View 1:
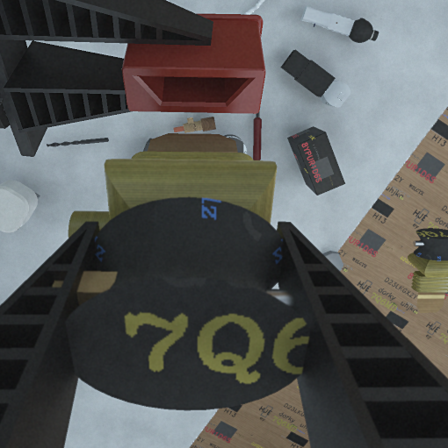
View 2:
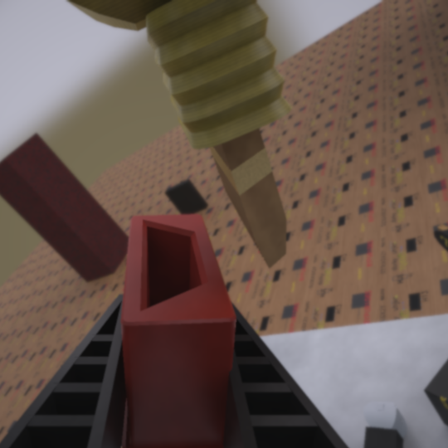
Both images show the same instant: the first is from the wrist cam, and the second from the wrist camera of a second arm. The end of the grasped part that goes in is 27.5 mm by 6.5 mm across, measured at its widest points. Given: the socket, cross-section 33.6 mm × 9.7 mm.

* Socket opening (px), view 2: (171, 254)
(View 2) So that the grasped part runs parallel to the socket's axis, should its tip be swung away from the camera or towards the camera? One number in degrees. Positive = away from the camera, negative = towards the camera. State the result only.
-4
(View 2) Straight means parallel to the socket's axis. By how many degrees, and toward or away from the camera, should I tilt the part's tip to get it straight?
4 degrees, toward the camera.
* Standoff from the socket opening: 0.0017 m
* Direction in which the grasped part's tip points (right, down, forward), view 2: [0.38, 0.83, 0.42]
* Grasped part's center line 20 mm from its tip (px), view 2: (235, 150)
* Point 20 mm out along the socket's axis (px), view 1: (192, 136)
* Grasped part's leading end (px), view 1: (193, 139)
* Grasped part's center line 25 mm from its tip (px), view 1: (192, 172)
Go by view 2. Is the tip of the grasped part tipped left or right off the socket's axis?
Right
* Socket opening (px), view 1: (193, 92)
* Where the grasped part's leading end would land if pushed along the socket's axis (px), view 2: (265, 251)
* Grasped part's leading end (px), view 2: (266, 243)
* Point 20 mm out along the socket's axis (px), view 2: (170, 153)
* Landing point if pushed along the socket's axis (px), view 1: (193, 135)
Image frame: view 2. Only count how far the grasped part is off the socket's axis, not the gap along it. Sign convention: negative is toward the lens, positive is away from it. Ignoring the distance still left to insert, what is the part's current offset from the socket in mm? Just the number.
3.6
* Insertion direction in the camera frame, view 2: [0.00, 0.90, 0.44]
